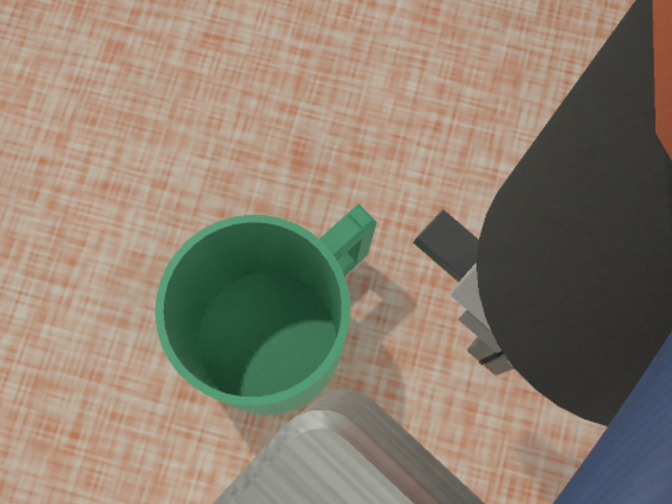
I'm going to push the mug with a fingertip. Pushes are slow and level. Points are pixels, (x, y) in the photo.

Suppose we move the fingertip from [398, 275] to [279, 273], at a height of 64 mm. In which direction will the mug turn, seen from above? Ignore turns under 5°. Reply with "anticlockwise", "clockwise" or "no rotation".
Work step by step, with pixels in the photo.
In the photo, it goes mostly left.
The center of mass is at [271, 320]. Projected to the push's height, it's at [267, 308].
The push's line passes above the center of mass.
Pushing left, above the center of mass, turns it counterclockwise.
Answer: anticlockwise
